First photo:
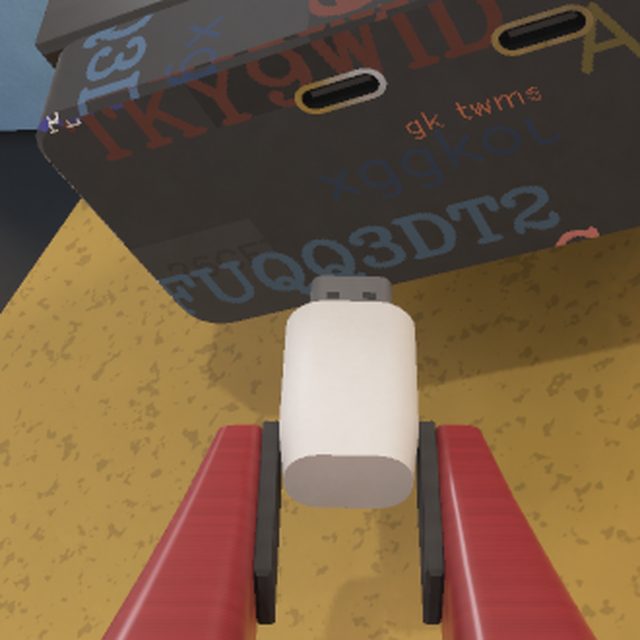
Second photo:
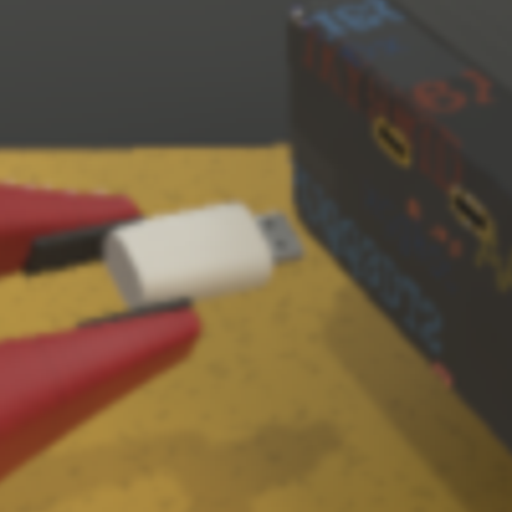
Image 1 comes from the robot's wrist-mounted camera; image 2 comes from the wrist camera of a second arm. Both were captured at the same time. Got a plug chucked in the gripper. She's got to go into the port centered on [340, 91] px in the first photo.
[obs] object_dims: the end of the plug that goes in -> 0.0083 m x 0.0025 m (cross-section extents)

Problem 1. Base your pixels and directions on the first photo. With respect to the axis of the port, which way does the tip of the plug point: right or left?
Left
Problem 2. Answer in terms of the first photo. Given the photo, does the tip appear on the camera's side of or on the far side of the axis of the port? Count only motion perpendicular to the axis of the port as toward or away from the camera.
Far side
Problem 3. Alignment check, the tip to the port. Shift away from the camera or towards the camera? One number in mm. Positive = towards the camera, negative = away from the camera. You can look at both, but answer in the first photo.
14
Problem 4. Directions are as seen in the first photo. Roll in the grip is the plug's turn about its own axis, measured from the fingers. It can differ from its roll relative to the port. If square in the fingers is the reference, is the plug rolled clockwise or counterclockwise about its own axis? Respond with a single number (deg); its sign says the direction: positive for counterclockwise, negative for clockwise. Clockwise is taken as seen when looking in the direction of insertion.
-1
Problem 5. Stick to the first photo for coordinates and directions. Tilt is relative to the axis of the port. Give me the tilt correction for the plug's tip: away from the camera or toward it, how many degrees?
Toward the camera, 12°
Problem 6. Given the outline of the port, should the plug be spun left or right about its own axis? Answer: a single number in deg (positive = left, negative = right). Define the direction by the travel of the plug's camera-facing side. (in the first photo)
26
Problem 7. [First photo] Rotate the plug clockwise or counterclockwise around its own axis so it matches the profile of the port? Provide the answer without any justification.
Counterclockwise
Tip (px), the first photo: (351, 284)
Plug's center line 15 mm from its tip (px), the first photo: (349, 384)
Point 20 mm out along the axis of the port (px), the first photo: (322, 240)
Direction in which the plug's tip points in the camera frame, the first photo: [0.01, -0.67, 0.75]
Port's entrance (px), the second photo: (392, 141)
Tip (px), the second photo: (291, 235)
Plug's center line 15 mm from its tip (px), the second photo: (201, 254)
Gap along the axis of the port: 14 mm
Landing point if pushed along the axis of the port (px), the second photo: (378, 212)
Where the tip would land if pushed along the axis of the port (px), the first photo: (360, 187)
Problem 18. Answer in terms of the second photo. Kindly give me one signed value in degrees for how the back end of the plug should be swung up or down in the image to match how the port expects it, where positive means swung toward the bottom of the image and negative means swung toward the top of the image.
+3°
